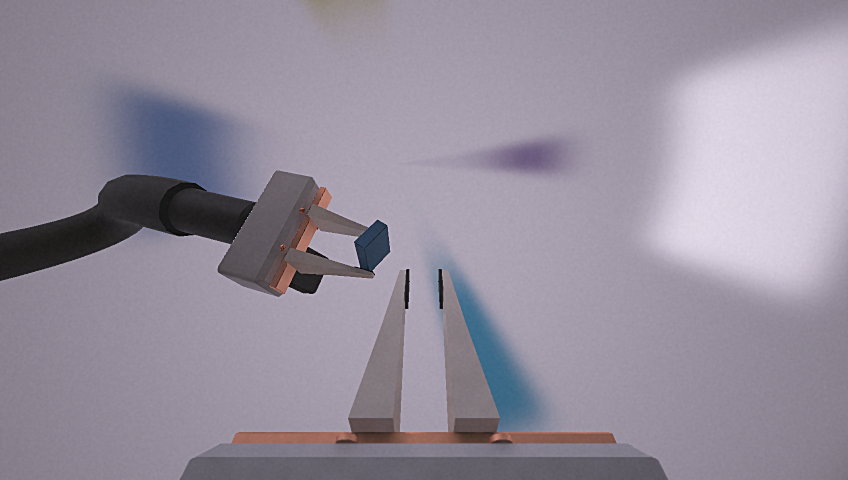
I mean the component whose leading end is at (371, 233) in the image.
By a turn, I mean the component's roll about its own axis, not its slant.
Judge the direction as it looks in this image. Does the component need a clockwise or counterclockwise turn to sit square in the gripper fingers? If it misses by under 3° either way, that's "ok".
counterclockwise
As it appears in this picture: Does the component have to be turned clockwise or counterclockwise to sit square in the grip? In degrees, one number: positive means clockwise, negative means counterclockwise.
-18
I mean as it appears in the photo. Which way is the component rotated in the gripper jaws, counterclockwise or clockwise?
clockwise
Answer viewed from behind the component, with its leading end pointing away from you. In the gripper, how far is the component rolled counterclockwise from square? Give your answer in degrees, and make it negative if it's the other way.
18
